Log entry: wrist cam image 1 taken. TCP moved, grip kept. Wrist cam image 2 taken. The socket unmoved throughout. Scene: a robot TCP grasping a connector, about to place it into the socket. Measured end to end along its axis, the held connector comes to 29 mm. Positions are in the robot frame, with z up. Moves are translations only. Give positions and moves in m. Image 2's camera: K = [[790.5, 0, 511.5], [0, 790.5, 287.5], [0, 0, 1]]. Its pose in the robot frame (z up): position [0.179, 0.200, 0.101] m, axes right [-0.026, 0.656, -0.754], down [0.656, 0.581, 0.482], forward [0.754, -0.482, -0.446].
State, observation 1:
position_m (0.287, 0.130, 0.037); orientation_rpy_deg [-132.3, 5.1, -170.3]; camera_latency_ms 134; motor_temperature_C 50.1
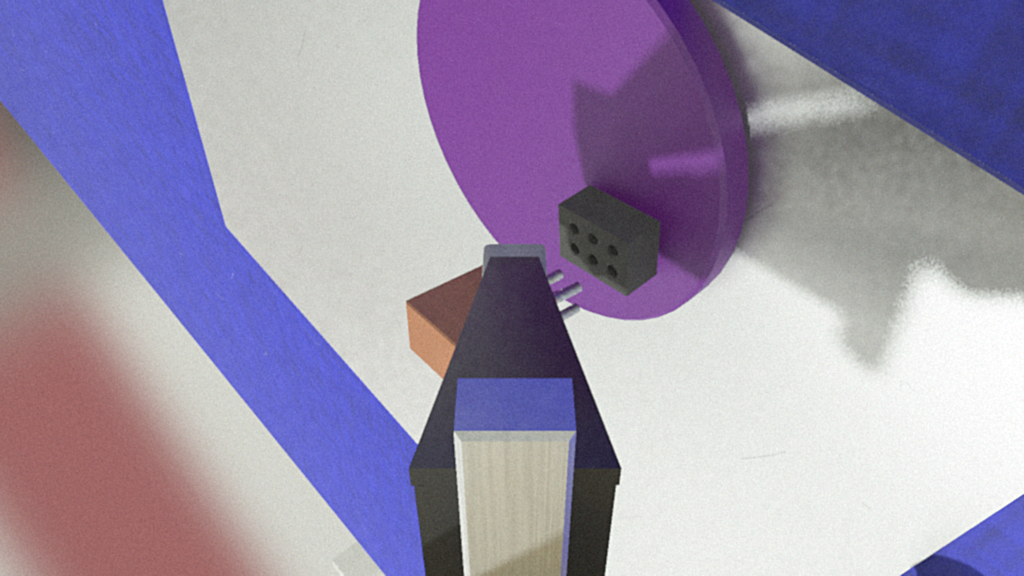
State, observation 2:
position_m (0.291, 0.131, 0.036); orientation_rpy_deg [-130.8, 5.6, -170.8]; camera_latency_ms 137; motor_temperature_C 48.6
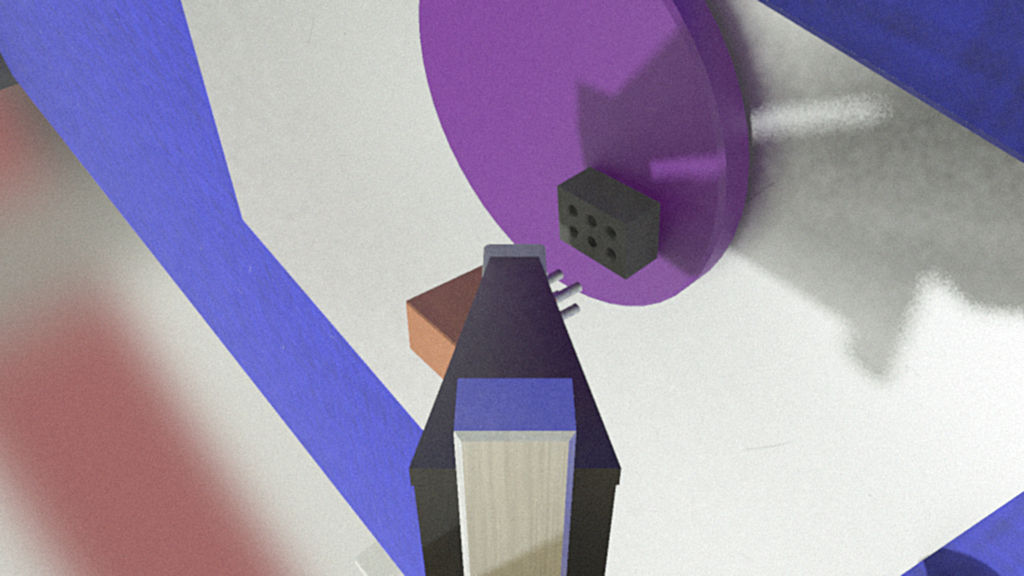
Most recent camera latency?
137 ms

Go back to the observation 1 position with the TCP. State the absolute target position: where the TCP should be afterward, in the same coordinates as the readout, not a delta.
(0.287, 0.130, 0.037)

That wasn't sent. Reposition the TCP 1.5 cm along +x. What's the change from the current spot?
(0.015, 0.000, 0.000)
